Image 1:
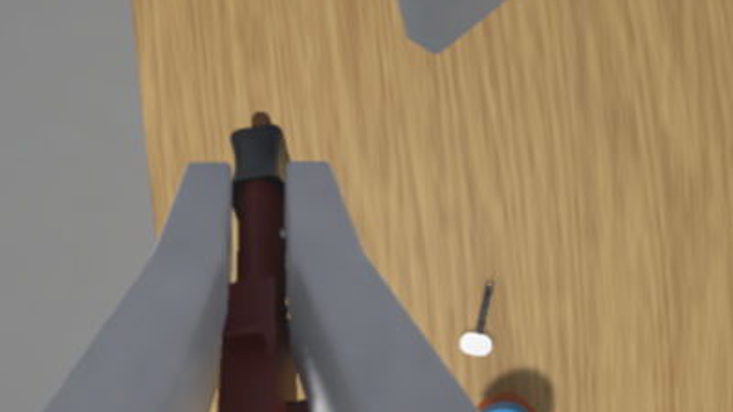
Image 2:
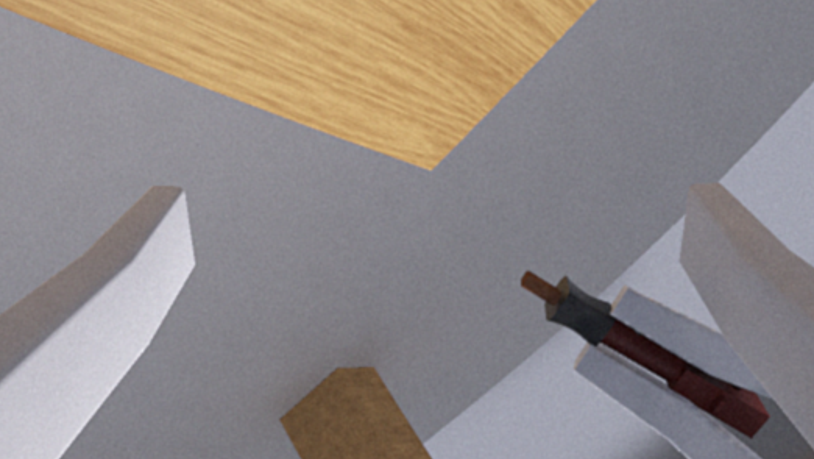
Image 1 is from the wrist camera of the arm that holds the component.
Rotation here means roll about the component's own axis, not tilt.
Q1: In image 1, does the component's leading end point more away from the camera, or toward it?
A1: away
